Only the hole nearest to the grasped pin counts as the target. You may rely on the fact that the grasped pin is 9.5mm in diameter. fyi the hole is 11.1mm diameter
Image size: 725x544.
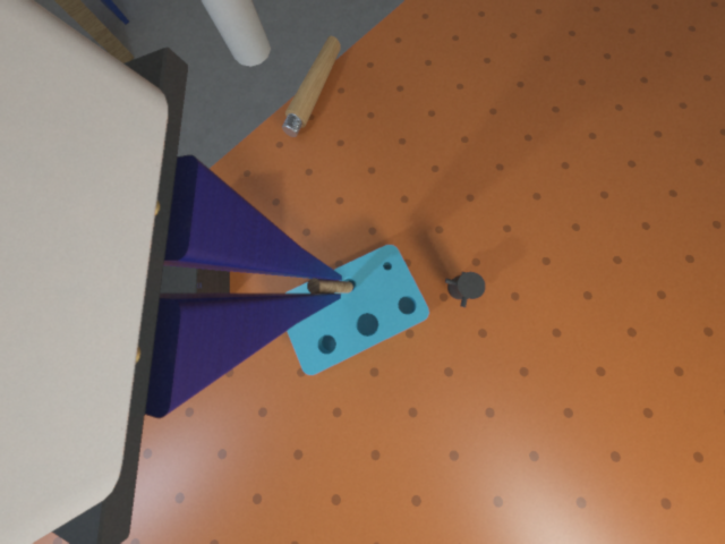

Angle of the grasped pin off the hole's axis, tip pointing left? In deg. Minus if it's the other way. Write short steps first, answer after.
Tip at (347, 287)
50 mm back along its center line: (317, 285)
If it were straight, that would be at (338, 280)
The difference has a component of 21.7 px left
At about 1.56 px/mm, that's 21.7 / 1.56 = 13.9 mm
Its tail end leans asin(13.9 / 50) = 16° that way, so its tip points right
=> -16
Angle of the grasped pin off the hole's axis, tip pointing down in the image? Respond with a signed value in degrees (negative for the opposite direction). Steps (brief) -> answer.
Tip at (347, 287)
50 mm back along its center line: (317, 285)
If it were straight, that would be at (338, 280)
The difference has a component of 5.3 px down in the image
At about 1.56 px/mm, that's 5.3 / 1.56 = 3.4 mm
Its tail end leans asin(3.4 / 50) = 4° that way, so its tip points up in the image
=> -4
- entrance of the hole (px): (348, 284)
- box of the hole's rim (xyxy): [342, 278, 355, 291]
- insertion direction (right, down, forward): [0.03, 0.18, 0.98]
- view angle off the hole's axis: 8°
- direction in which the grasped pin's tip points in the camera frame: [0.31, 0.10, 0.95]
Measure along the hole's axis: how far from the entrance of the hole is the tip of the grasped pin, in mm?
Unclear when looking along the axis: about 0 to 7 mm. A look from the side would help.
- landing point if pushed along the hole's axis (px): (347, 287)
